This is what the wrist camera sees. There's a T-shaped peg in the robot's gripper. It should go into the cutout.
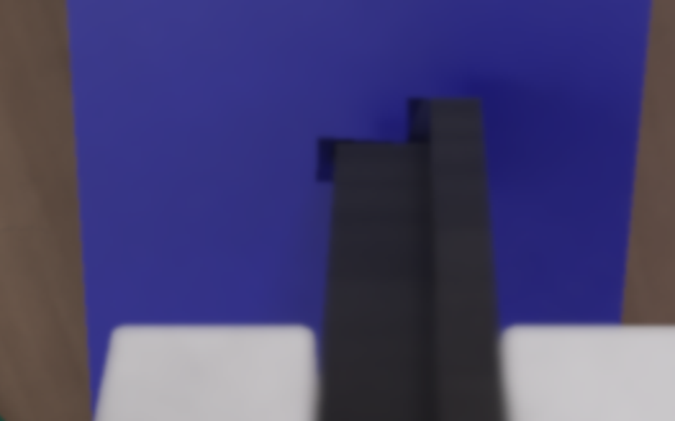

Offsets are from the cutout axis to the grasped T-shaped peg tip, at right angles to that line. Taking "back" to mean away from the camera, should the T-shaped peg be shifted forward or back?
back
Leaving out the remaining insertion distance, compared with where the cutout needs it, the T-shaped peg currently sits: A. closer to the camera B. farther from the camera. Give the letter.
A
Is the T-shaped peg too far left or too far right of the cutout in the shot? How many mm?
Right, 1.4 mm
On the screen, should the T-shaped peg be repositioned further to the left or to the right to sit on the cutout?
It should be repositioned further to the left.
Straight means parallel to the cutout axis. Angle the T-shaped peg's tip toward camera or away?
away
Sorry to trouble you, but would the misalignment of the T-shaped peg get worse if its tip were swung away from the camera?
No
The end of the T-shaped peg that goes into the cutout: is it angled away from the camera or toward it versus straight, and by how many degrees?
Toward the camera, 4°
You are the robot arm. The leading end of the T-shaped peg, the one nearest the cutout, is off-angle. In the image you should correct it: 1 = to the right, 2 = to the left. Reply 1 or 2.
1
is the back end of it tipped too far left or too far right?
right
